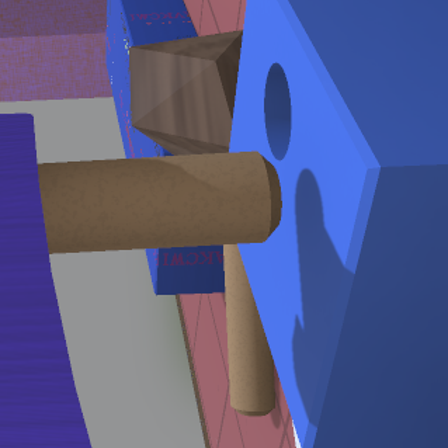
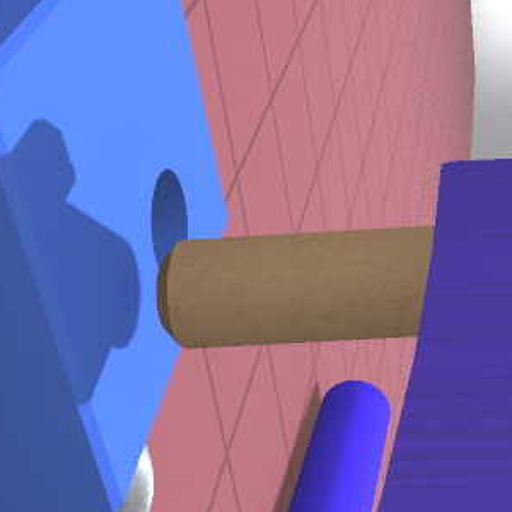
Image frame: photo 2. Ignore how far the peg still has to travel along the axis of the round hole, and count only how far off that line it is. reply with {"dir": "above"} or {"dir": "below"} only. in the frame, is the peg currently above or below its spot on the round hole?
{"dir": "below"}
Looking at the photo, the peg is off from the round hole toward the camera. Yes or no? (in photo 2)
Yes
